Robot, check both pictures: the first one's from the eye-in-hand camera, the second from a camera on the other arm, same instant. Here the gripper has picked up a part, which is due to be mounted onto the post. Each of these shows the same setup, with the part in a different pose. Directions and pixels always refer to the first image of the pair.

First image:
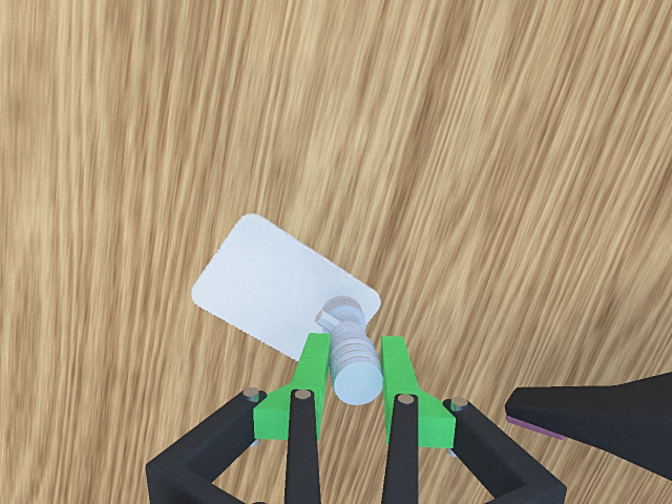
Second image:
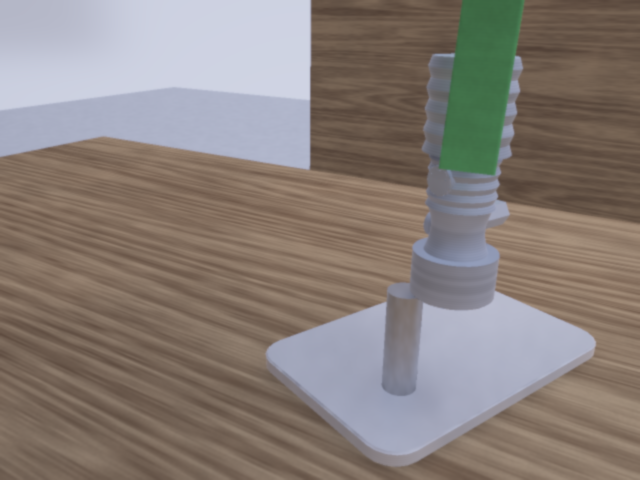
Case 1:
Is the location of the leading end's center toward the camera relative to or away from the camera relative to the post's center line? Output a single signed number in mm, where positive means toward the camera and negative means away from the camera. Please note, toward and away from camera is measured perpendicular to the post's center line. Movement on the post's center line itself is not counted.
10.1
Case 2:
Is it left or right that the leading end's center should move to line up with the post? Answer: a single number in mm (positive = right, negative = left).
-2.6
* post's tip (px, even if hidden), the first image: [341, 333]
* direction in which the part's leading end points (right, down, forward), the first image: [-0.11, -0.32, 0.94]

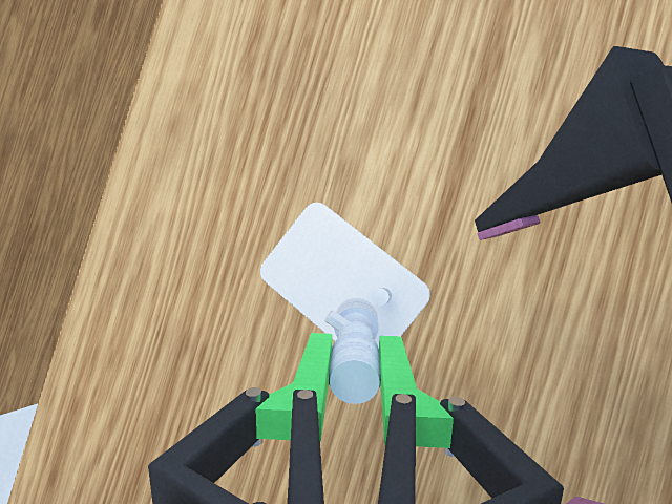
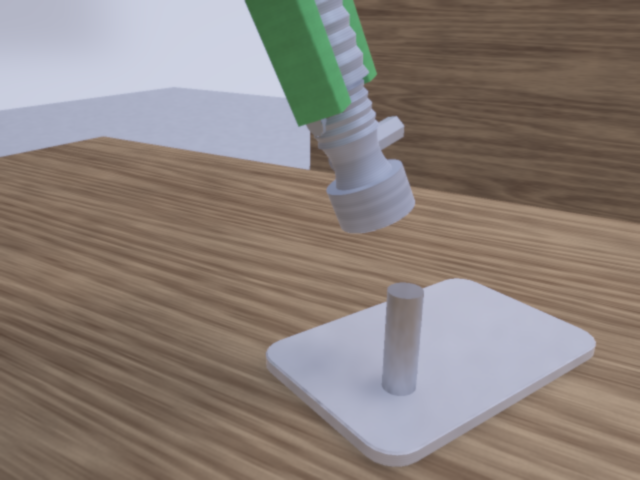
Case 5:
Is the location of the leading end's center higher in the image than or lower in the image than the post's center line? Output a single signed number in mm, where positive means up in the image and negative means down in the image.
-8.8
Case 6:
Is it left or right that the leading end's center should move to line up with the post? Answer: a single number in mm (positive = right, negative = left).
9.4
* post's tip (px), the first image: [379, 296]
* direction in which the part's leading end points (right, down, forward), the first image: [0.05, -0.28, 0.96]

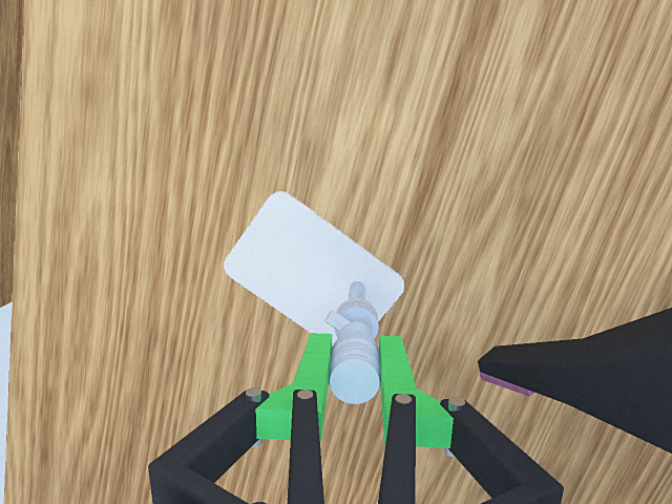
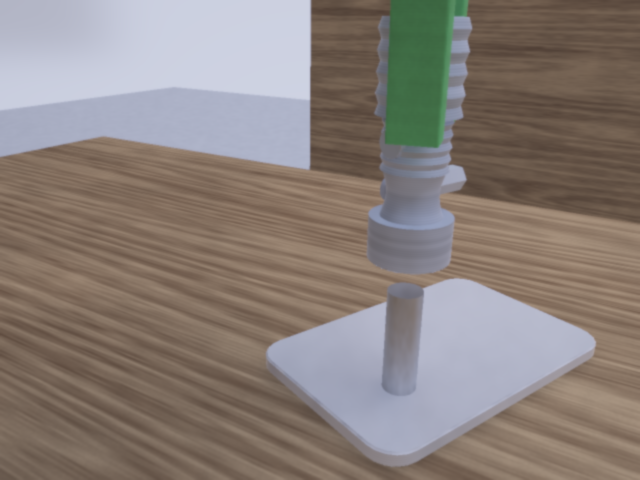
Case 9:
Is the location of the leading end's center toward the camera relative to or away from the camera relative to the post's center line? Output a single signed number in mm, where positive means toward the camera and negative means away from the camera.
0.0
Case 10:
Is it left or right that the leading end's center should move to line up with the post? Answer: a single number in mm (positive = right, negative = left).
0.0
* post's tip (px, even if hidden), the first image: [356, 309]
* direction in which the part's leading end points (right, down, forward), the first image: [0.05, -0.28, 0.96]

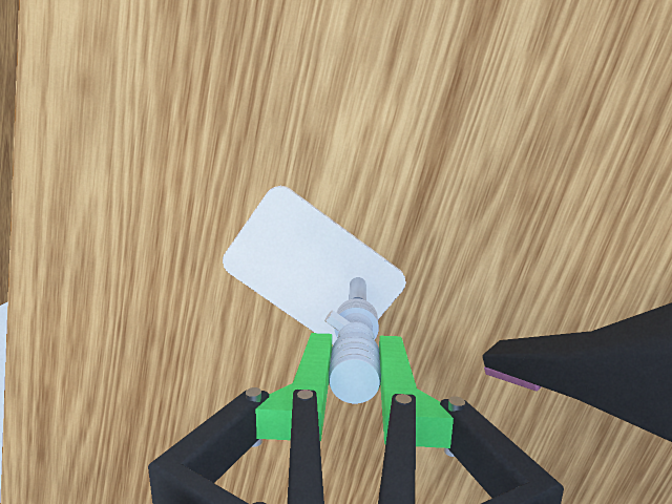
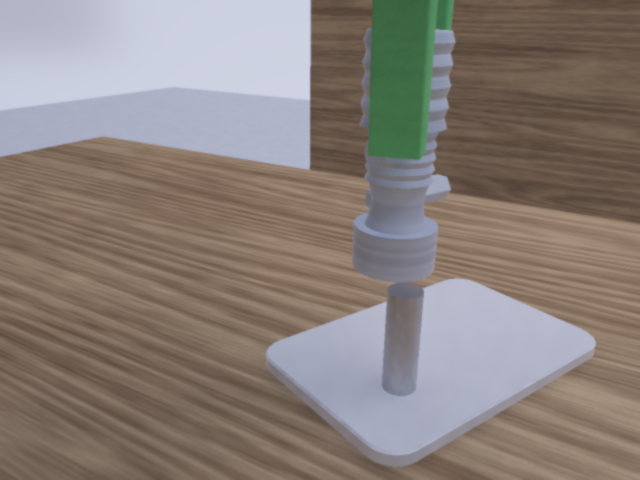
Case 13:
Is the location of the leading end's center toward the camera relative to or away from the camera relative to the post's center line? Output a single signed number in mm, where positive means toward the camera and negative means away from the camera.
-3.5
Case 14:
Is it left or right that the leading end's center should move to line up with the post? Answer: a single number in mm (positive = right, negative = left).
0.2
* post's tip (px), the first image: [357, 305]
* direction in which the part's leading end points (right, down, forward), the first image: [0.05, -0.27, 0.96]
